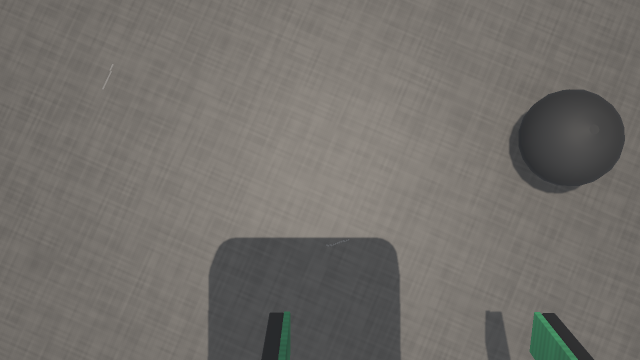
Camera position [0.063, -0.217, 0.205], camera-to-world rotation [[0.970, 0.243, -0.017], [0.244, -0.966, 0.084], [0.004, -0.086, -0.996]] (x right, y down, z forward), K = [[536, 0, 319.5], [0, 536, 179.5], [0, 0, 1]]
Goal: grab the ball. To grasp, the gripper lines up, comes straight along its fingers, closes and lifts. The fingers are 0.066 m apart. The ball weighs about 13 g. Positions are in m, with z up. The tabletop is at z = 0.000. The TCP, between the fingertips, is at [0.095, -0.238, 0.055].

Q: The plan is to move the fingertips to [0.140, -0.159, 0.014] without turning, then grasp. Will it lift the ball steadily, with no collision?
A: Yes.

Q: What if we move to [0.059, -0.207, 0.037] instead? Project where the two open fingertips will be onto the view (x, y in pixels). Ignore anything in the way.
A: [206, 192] and [416, 193]

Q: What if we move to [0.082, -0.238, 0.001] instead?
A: [265, 294] and [441, 295]

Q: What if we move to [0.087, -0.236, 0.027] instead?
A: [273, 301] and [475, 301]

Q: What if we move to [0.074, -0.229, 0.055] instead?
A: [225, 276] and [464, 277]

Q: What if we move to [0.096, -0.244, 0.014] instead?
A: [294, 326] and [483, 326]

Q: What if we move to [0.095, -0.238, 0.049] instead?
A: [291, 326] and [522, 327]

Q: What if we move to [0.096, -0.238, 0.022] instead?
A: [298, 312] and [495, 313]
